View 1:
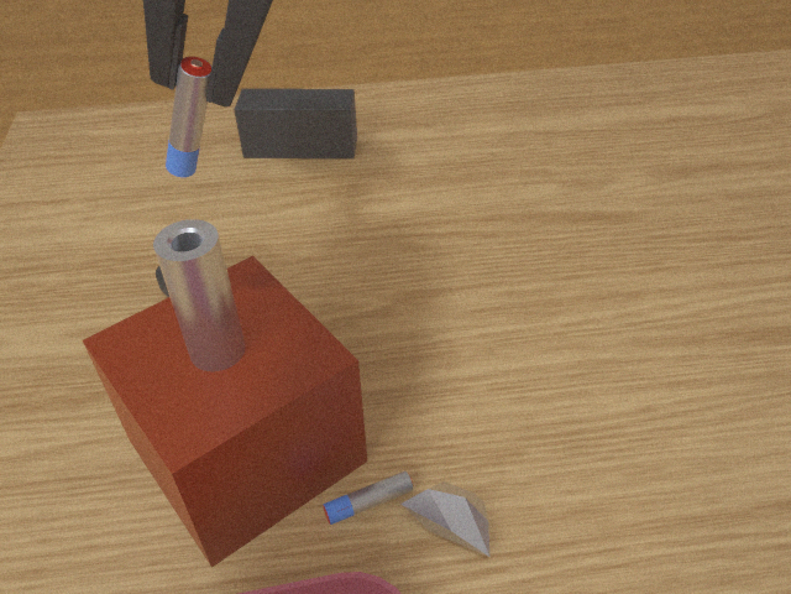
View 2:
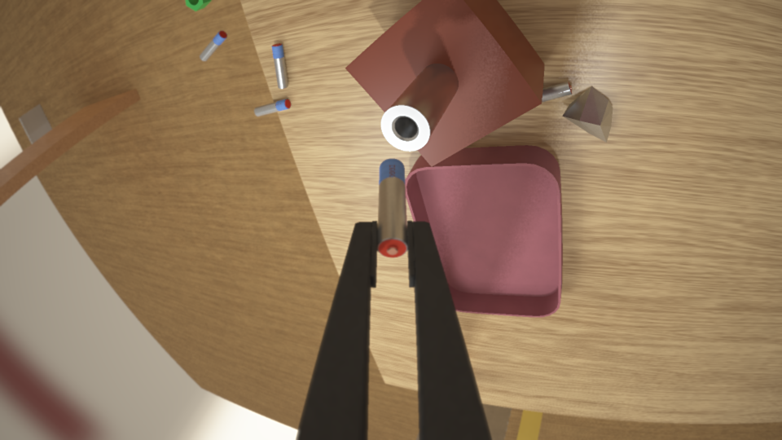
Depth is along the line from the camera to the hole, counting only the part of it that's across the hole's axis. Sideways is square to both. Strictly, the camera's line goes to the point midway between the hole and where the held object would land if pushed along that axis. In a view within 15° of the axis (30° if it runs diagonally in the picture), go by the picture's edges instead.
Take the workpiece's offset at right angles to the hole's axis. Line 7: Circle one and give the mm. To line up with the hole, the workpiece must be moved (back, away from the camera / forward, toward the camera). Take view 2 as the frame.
Back, away from the camera, 2.8 mm
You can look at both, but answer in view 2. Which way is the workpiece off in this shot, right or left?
It's off to the right.
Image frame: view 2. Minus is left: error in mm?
5.1 mm
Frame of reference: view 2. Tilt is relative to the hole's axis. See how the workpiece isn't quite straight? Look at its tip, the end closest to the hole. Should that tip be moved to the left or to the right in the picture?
Right
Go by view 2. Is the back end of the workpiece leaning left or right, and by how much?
Right, 19.9°
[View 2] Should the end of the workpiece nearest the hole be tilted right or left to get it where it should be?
right
